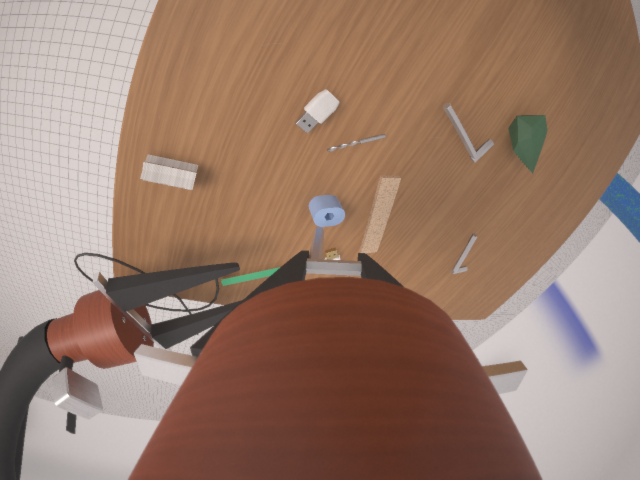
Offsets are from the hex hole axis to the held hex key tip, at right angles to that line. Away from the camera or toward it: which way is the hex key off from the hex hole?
away
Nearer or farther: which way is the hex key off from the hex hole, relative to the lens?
Farther
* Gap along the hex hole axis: 10.2 mm
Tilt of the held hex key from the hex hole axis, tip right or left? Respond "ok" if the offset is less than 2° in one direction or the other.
Right
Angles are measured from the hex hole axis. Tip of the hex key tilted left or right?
Right
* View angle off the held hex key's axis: 15°
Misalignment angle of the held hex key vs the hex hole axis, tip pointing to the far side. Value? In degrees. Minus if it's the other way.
31
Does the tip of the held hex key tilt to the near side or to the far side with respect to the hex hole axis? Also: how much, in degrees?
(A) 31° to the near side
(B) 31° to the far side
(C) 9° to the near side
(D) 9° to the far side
B
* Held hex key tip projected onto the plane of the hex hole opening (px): [316, 223]
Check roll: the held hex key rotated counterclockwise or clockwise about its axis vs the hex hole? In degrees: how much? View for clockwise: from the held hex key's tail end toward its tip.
Unclear from this view: probably between 16° clockwise and 16° counterclockwise. A closer look or another angle would help.
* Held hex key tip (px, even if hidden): [319, 231]
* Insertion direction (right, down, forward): [-0.22, -0.69, 0.69]
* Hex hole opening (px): [329, 216]
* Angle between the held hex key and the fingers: 0°
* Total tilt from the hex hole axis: 32°
